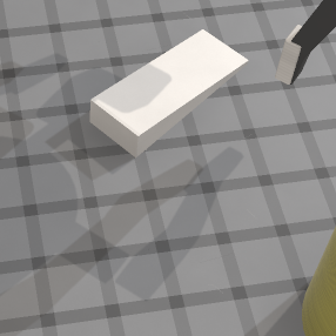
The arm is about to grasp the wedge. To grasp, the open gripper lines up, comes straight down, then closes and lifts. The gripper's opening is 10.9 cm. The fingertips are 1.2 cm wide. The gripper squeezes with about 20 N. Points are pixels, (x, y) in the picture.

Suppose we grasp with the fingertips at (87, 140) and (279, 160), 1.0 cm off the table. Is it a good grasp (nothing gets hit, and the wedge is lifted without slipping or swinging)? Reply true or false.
false
